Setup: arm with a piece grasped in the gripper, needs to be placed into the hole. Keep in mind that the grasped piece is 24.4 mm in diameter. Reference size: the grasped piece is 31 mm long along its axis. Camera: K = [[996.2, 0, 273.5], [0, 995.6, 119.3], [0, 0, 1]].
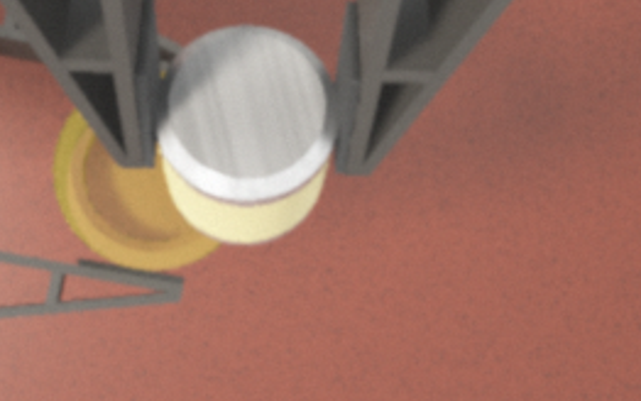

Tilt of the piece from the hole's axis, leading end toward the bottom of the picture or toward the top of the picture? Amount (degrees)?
Down, 11°

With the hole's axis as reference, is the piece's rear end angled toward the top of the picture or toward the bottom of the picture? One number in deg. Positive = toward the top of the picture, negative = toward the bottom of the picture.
11

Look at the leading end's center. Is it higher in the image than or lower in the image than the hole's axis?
Lower

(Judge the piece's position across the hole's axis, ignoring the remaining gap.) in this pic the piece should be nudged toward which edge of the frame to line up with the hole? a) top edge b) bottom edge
a

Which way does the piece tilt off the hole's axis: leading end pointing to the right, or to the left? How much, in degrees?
Right, 5°

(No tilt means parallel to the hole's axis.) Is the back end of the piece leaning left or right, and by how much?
Left, 5°
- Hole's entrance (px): [155, 168]
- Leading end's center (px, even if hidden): [244, 172]
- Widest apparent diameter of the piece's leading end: 127 px
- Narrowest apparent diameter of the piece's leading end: 121 px
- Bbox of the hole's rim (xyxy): [82, 97, 227, 240]
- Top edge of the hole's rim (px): [156, 97]
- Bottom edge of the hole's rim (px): [153, 241]

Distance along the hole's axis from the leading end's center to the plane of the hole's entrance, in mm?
Can't tell exactly from nearly end-on: about 8 to 28 mm. A look from the side would settle it.
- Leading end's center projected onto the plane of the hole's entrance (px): [233, 185]
